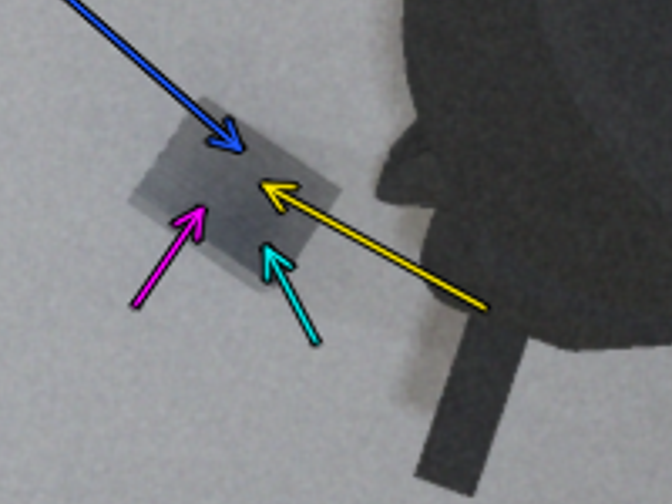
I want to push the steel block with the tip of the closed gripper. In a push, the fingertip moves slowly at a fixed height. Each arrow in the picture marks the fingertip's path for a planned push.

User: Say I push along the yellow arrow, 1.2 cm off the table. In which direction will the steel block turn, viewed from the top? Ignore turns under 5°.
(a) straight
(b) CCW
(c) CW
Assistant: b
